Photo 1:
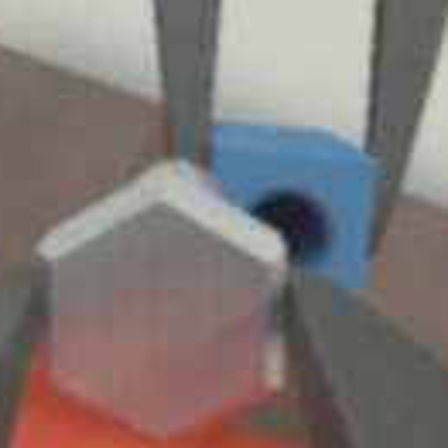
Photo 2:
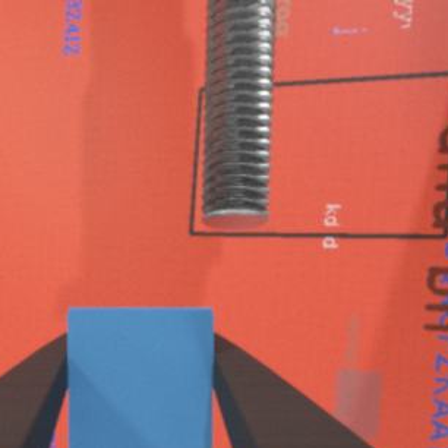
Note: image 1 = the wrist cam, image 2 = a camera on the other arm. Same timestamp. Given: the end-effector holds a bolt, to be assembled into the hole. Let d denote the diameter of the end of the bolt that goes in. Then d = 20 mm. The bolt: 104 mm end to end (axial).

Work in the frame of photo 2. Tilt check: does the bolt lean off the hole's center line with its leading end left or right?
left

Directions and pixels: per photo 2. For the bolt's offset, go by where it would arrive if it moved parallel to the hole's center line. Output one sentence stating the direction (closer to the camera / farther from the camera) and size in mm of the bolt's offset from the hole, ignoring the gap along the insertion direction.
The bolt is 6.9 mm closer to the camera.

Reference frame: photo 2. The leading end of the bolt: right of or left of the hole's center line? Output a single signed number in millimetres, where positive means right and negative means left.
27.3

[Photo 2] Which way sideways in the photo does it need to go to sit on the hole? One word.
left
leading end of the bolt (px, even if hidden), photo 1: (175, 206)
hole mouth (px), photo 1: (283, 240)
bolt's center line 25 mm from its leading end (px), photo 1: (173, 224)
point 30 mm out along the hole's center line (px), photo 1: (297, 264)
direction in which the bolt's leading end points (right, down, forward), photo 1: [0.03, -0.26, 0.97]
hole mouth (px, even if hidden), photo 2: (142, 311)
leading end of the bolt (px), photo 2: (234, 222)
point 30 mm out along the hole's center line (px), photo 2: (142, 213)
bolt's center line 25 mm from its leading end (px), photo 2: (237, 134)
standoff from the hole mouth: 25.1 mm
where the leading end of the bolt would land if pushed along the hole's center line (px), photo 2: (234, 310)
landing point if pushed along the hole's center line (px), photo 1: (175, 191)
